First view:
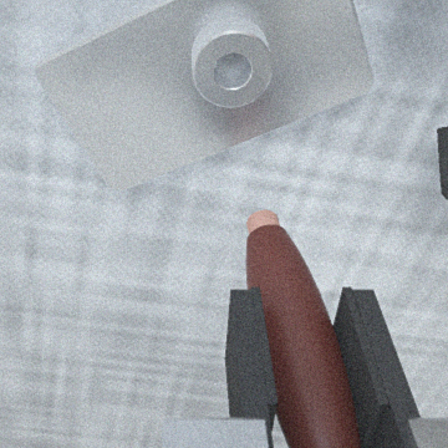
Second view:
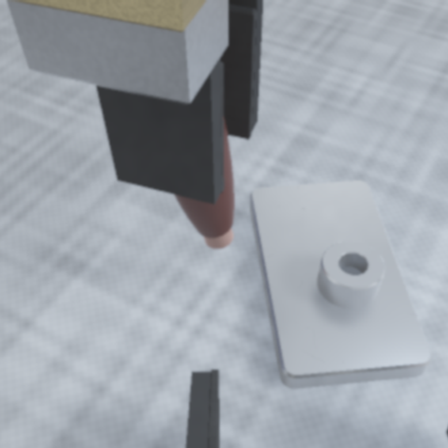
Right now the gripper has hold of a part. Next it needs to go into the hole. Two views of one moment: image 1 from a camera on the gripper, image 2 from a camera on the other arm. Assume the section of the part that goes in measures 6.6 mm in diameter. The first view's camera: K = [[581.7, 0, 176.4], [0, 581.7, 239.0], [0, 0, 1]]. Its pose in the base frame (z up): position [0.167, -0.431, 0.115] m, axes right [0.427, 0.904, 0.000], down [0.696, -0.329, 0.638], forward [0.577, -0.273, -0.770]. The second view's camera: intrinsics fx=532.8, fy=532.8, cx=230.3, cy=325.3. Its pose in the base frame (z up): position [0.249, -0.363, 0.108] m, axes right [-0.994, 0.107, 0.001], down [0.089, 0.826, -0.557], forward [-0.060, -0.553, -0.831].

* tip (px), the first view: [261, 220]
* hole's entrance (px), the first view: [232, 71]
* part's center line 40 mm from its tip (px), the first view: [311, 397]
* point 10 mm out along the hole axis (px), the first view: [237, 96]
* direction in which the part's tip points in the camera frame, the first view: [-0.10, -0.74, 0.66]
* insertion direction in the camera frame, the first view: [0.00, -0.64, 0.77]
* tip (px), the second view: [219, 238]
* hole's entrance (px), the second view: [353, 263]
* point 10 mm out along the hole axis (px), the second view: [362, 233]
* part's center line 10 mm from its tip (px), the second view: [210, 207]
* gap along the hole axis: 5.4 mm
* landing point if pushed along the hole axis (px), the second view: [219, 254]
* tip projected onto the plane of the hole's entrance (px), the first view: [259, 205]
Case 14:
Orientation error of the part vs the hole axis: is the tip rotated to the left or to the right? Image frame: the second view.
right
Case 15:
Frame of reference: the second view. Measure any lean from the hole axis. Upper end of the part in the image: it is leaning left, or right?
left
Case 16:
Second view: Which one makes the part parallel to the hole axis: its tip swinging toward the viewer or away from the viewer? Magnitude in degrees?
toward, 4°
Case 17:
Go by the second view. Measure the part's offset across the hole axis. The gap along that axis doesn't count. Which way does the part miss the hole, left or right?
left
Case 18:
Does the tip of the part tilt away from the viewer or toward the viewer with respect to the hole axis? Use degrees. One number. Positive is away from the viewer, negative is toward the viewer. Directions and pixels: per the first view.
-10
